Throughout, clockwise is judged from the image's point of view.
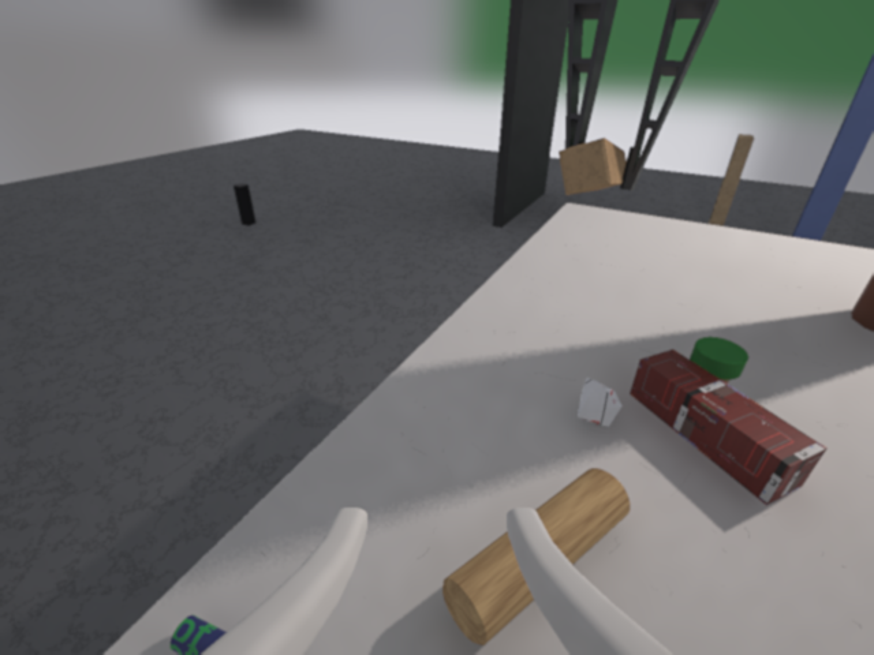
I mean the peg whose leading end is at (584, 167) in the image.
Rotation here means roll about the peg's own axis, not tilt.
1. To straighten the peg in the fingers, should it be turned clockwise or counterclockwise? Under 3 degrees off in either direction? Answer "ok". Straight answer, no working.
Clockwise
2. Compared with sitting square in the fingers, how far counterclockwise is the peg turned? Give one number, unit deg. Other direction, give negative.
+22
